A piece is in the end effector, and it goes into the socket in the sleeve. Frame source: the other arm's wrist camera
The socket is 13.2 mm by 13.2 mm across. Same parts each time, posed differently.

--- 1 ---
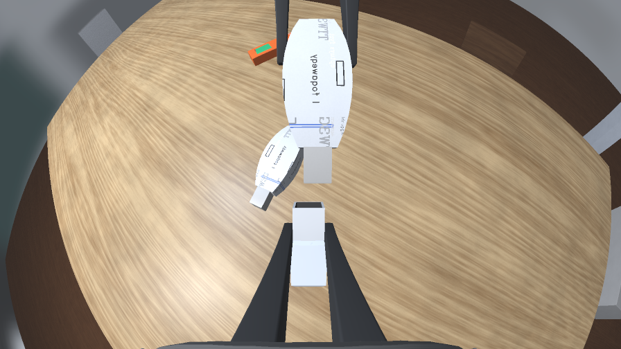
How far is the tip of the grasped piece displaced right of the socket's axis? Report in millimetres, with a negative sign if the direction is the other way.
4.6

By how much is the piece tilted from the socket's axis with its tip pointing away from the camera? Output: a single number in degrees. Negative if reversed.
0.0

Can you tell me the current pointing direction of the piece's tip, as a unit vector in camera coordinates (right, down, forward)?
[0.00, 1.00, 0.07]

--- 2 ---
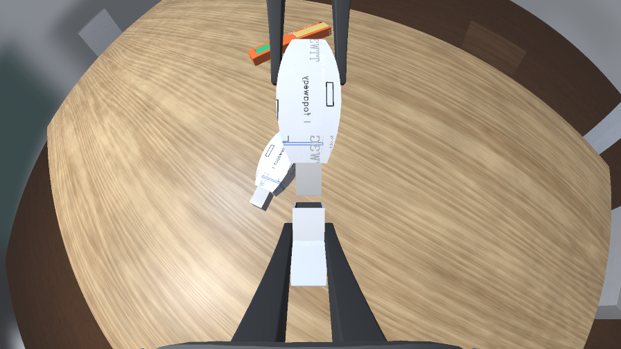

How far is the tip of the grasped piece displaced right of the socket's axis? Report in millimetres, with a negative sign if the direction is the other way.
0.0

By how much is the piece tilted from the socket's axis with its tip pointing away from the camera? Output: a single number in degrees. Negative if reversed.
0.0

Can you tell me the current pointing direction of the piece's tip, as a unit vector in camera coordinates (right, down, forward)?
[0.00, 1.00, 0.07]

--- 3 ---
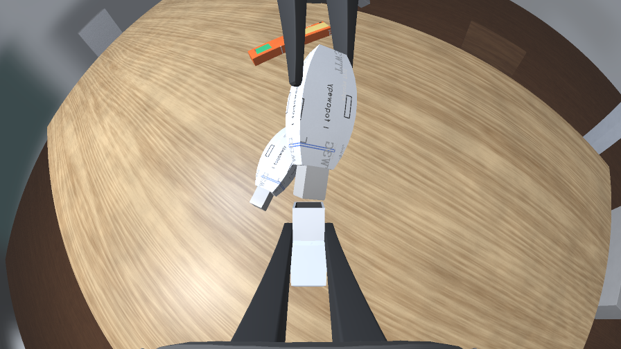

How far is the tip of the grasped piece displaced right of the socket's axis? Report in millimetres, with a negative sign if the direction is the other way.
0.0

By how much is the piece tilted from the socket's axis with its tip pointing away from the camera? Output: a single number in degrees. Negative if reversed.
-4.1

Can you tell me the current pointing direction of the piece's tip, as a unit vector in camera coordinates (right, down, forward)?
[-0.14, 0.99, 0.00]

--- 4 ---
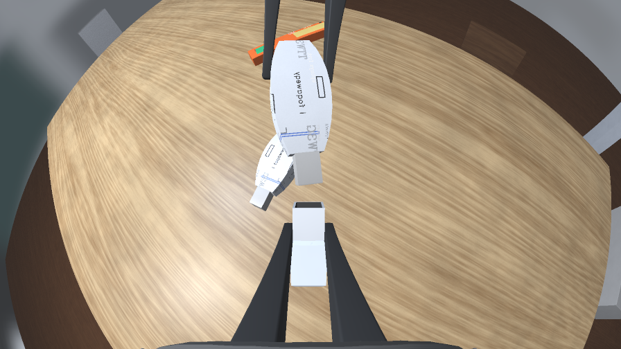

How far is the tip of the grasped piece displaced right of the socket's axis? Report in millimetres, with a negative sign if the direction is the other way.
0.1

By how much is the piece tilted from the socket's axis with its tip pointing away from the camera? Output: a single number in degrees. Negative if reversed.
-4.7

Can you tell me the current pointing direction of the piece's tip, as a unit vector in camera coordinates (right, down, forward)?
[0.11, 0.99, -0.01]

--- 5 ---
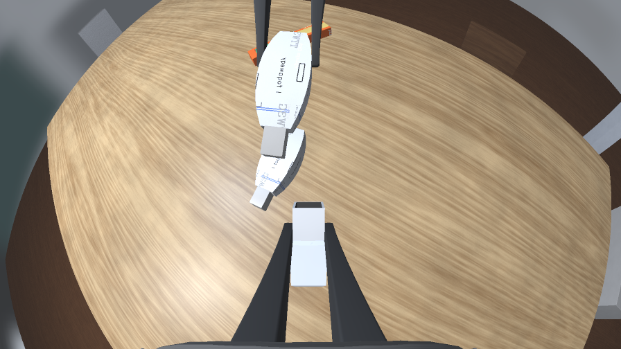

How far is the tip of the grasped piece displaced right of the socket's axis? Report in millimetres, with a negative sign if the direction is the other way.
-20.1

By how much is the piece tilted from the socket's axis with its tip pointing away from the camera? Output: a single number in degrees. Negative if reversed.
-5.4

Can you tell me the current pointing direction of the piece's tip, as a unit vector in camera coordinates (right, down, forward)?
[-0.13, 0.99, -0.04]

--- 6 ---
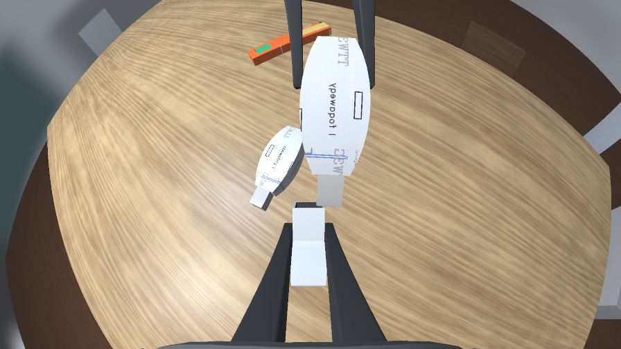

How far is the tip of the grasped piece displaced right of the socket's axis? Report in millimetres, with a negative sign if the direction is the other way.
10.8

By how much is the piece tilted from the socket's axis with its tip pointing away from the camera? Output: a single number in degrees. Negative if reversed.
10.1

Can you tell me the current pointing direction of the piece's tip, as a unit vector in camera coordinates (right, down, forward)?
[-0.03, 0.97, 0.24]

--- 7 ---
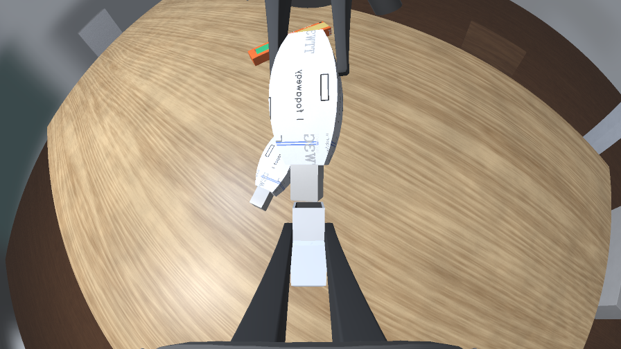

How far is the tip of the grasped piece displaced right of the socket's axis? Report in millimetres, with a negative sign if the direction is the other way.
-0.5

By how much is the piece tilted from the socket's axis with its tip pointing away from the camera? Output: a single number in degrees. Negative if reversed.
-1.2

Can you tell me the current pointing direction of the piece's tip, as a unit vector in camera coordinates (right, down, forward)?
[-0.01, 1.00, 0.05]

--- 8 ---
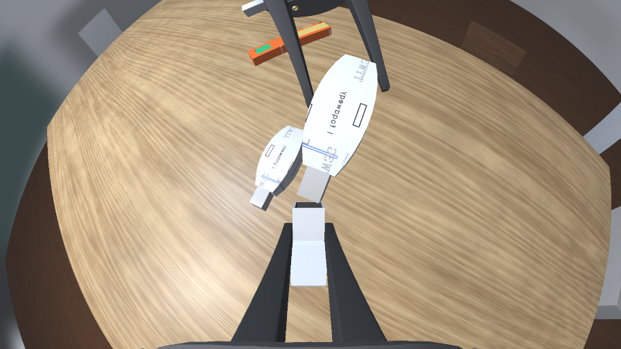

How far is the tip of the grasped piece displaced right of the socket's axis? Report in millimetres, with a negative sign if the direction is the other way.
0.6

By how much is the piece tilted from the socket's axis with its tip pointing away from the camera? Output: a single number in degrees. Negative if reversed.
0.6

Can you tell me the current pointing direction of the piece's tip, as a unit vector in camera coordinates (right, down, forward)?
[-0.35, 0.93, 0.07]
